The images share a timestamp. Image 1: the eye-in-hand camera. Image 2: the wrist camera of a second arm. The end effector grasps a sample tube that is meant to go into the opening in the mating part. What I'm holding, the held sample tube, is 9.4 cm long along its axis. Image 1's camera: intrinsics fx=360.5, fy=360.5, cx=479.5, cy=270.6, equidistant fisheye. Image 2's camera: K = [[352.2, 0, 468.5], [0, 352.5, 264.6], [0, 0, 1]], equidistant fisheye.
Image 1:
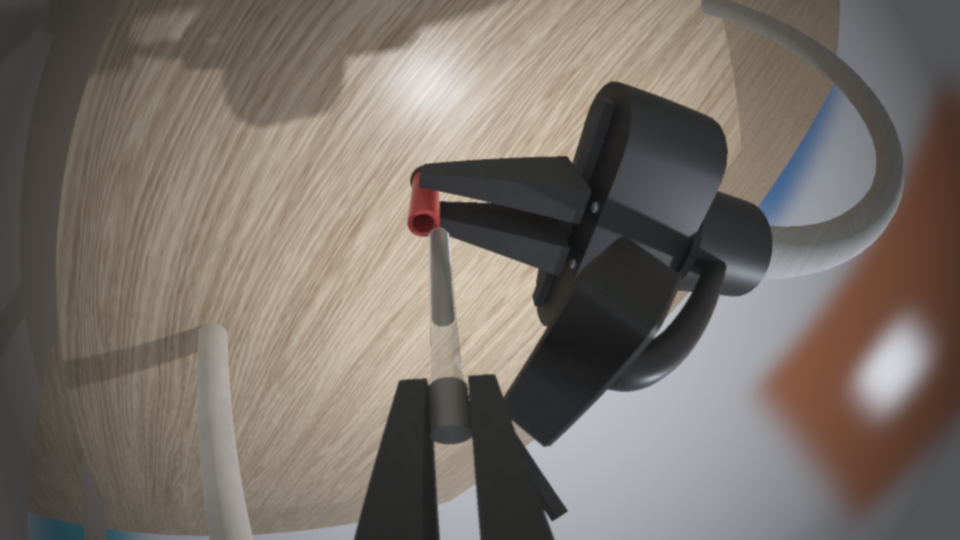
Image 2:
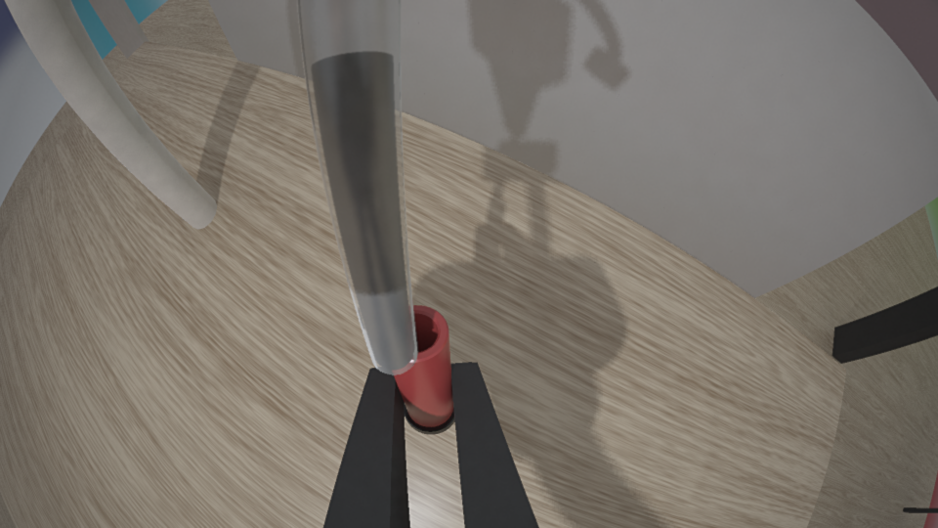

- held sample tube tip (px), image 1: (438, 235)
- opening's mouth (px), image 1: (423, 224)
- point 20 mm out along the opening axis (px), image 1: (421, 251)
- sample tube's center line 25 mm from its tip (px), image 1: (440, 269)
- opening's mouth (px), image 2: (414, 331)
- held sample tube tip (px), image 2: (394, 356)
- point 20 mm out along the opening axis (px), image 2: (401, 264)
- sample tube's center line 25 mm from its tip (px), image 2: (377, 266)
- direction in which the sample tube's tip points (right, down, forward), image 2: [-0.07, 0.69, 0.72]
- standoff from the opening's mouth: 3 mm
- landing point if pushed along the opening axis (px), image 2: (396, 362)
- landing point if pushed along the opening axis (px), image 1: (438, 232)
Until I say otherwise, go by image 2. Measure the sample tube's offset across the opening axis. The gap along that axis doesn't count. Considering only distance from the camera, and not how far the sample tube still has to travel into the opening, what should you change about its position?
Move it farther from the camera
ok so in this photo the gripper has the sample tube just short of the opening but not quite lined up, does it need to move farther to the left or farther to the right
farther to the right
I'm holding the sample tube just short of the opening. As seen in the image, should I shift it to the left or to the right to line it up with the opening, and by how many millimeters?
To the right, 5 mm
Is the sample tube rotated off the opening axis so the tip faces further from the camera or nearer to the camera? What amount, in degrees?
further, 1°
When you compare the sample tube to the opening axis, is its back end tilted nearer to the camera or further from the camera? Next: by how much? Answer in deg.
nearer, 1°
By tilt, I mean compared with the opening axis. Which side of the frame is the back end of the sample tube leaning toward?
Right
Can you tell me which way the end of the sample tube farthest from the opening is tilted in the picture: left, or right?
Right
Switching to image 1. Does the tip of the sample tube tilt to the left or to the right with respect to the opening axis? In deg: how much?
left, 1°
